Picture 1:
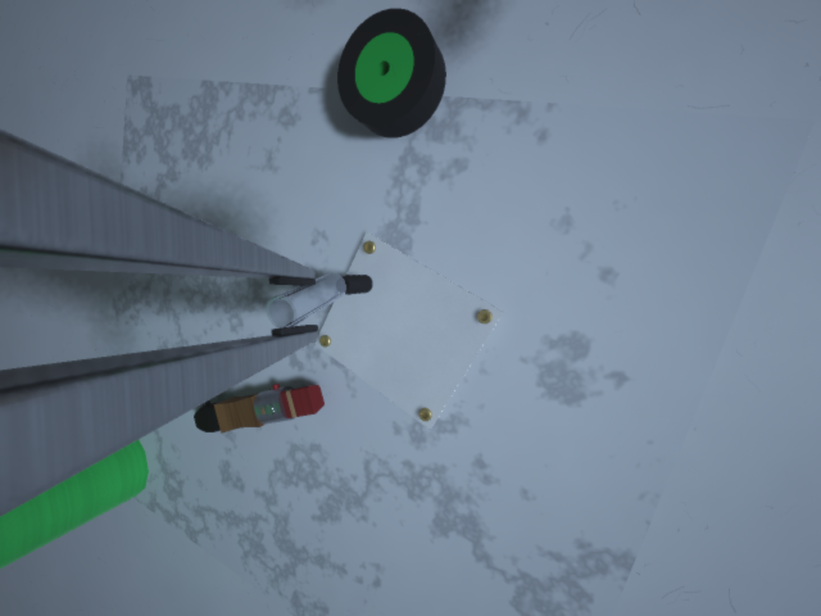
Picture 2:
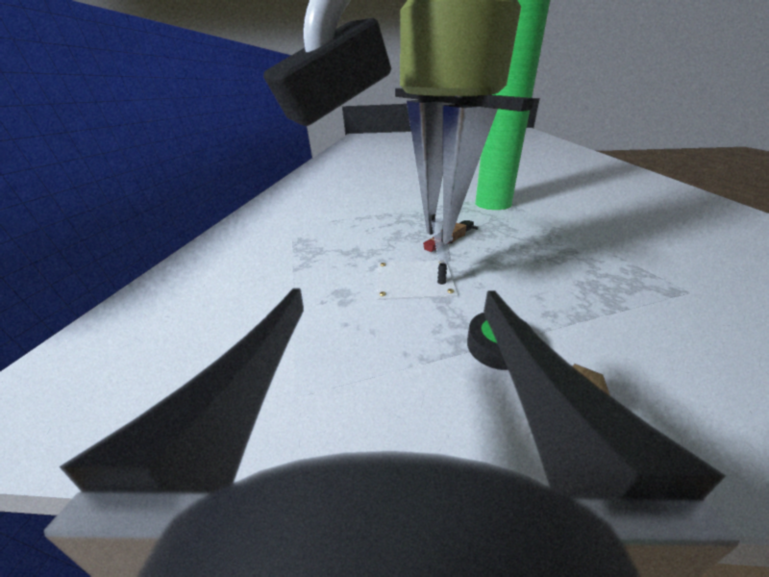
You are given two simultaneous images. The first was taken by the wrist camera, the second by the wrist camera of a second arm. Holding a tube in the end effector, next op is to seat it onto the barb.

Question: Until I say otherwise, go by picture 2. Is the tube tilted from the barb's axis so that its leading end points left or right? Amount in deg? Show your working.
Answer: Leading end at (444, 260)
30 mm back along its center line: (439, 230)
If it were straight, that would be at (446, 230)
The difference has a component of 7.4 px left
At about 1.15 px/mm, that's 7.4 / 1.15 = 6.4 mm
Its tail end leans asin(6.4 / 30) = 12° that way, so its leading end points right
So: 12 degrees right

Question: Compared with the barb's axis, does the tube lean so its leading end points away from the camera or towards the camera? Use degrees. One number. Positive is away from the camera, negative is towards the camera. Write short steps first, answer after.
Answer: Leading end at (444, 260)
30 mm back along its center line: (439, 230)
If it were straight, that would be at (446, 230)
The difference has a component of 0.9 px away from the camera
At about 0.46 px/mm, that's 0.9 / 0.46 = 2.0 mm
Its tail end leans asin(2.0 / 30) = 4° that way, so its leading end points towards the camera
So: -4

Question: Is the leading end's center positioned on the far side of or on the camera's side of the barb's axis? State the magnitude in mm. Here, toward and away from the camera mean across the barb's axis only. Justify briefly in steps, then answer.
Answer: Picture 2: leading end at (444, 260), barb at (442, 264)
Picture 1: leading end at (334, 285), barb at (342, 285)
Let g be the gap along the axis, d the offset away from picture 2's camera, and s the offset to the right in picture 2
s ≈ 1.6 mm
In picture 2 it looks 3.6 mm out along the axis: 0.87 g + 0.5 d = 3.6
In picture 1 it looks 0.0 mm across the axis (down is positive): 0.72 d - 0.7 s = 0.0
Solving: g = 3.2 mm, d = 1.6 mm
So: 1.6 mm to the far side
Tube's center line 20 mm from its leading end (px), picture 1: (310, 297)
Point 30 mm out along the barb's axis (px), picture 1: (297, 288)
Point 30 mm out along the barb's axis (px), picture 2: (444, 234)
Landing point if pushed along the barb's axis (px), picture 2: (444, 263)
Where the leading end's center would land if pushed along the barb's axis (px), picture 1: (338, 285)
